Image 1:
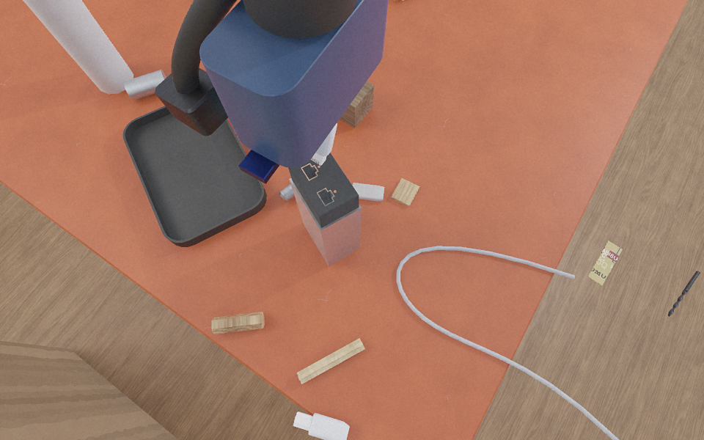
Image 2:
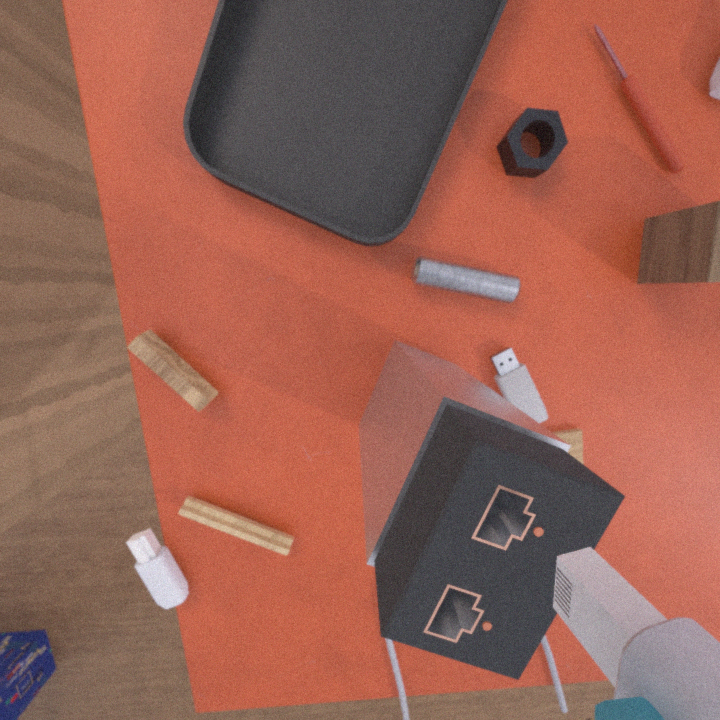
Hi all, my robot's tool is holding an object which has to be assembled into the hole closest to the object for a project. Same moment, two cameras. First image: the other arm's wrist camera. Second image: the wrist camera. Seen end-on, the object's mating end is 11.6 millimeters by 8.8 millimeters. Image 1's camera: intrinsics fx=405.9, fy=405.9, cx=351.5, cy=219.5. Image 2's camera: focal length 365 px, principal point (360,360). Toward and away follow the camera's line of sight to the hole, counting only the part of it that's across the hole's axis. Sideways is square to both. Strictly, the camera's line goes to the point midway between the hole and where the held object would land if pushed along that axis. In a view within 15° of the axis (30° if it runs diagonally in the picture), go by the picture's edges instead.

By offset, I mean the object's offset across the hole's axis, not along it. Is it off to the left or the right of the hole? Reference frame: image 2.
right

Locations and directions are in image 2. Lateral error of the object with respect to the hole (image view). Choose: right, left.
Right

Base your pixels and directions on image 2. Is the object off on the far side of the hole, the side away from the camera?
Yes

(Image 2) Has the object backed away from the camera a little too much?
Yes

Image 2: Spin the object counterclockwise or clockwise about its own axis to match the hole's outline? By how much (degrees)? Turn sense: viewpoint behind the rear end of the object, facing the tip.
28.3° clockwise

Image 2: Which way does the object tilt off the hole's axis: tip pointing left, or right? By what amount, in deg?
5.3° left

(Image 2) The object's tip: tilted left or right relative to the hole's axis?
Left

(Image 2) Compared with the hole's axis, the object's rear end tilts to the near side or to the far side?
Far side

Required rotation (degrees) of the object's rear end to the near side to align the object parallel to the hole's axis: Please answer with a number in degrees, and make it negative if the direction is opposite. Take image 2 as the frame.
+10.4
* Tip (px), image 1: (316,159)
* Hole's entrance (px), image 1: (309,171)
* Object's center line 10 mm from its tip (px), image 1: (318,151)
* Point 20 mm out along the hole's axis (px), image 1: (306,158)
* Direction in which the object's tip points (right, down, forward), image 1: [-0.17, 0.44, 0.88]
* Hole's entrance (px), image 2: (502,518)
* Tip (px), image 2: (570,576)
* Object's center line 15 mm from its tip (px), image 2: (651,666)
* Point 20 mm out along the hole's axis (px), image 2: (554,597)
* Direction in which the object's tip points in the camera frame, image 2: [-0.20, -0.27, 0.94]
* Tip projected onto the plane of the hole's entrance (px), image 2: (535,530)
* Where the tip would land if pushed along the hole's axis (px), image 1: (318,167)

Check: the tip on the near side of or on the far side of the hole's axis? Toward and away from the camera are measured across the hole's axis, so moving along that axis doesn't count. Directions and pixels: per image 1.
Far side

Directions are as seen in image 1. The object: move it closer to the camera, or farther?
Closer
